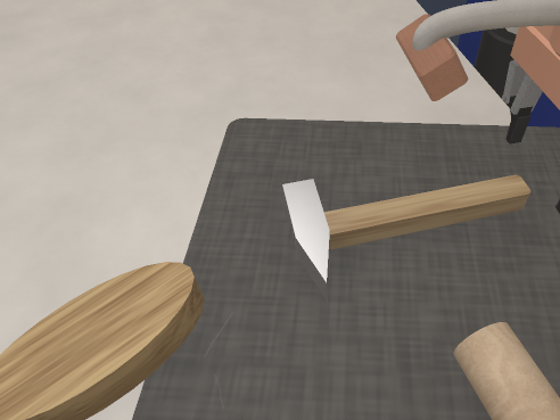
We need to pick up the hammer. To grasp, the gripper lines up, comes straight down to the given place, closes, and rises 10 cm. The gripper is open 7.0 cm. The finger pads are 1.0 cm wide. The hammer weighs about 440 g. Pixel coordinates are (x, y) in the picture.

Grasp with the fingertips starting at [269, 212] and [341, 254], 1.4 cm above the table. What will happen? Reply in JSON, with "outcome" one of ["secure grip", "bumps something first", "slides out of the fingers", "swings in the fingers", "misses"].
{"outcome": "secure grip"}
